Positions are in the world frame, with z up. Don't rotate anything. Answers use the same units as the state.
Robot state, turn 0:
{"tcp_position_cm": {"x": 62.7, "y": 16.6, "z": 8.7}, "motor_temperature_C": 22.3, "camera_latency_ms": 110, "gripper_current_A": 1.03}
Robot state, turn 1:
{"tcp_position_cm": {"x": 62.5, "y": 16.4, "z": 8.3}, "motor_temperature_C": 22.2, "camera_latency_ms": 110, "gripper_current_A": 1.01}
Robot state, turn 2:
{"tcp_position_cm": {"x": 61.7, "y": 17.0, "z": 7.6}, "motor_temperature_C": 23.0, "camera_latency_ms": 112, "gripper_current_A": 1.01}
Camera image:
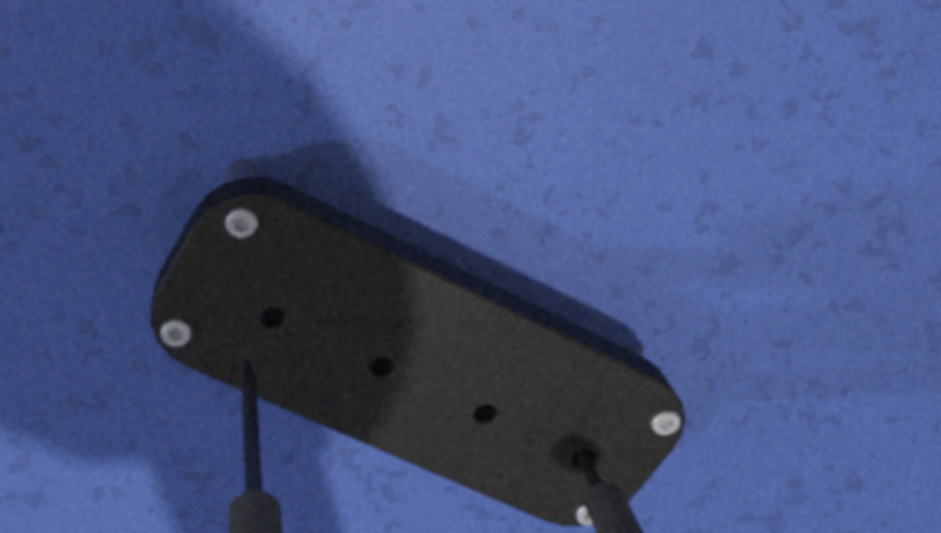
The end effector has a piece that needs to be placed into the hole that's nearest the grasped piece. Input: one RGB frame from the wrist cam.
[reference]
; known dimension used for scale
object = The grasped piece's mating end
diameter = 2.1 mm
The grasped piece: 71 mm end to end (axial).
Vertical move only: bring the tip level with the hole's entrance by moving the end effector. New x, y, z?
{"x": 61.7, "y": 17.0, "z": 6.8}
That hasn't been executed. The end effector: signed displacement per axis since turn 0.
{"x": -1.0, "y": 0.4, "z": -1.1}
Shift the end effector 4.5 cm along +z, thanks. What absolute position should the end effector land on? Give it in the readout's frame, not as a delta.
{"x": 61.7, "y": 17.0, "z": 12.1}
